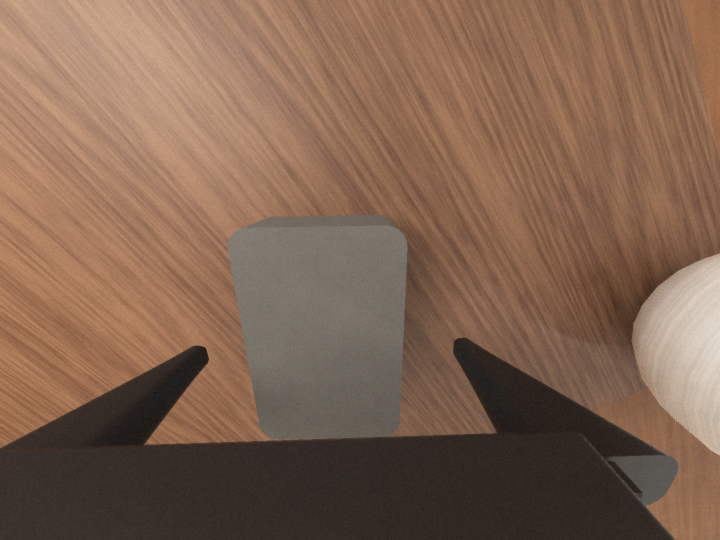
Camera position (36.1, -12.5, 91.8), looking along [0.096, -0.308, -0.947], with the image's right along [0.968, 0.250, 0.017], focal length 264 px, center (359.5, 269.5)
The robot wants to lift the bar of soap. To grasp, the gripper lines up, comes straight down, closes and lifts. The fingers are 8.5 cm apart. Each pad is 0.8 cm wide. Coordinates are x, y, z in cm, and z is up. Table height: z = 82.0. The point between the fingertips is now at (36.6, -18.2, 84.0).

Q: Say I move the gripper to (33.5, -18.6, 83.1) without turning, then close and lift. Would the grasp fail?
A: Yes.
